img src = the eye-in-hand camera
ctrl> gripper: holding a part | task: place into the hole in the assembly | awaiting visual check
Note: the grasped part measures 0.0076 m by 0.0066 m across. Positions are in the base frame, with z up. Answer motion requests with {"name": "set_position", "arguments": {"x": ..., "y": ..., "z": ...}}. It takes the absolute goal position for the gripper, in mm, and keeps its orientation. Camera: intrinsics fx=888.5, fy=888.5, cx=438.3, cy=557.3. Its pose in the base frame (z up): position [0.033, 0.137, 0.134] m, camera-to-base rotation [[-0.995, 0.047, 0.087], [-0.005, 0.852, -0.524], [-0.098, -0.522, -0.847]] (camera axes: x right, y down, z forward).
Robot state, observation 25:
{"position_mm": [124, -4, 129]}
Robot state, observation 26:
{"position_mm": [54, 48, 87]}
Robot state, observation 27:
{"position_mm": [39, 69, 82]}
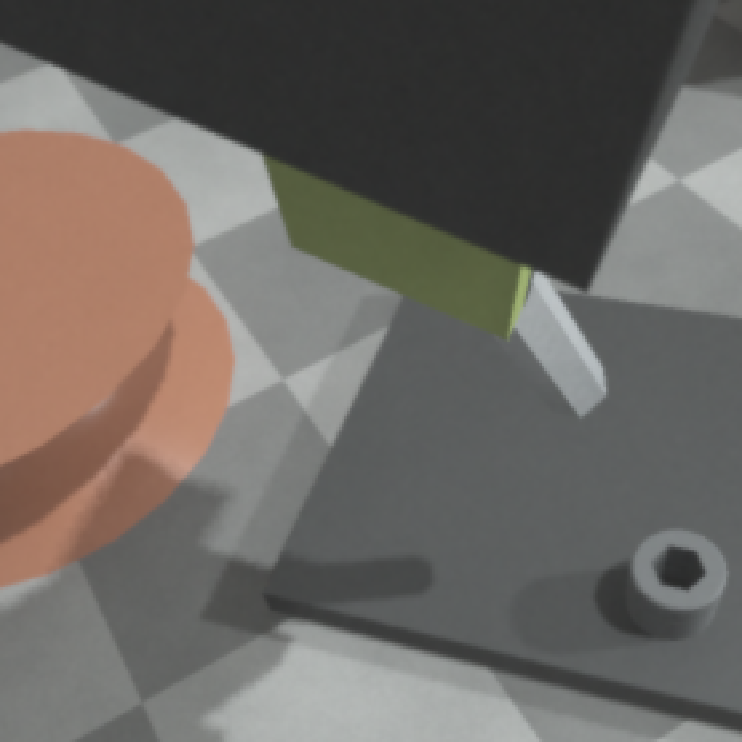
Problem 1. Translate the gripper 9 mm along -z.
{"name": "set_position", "arguments": {"x": 39, "y": 69, "z": 73}}
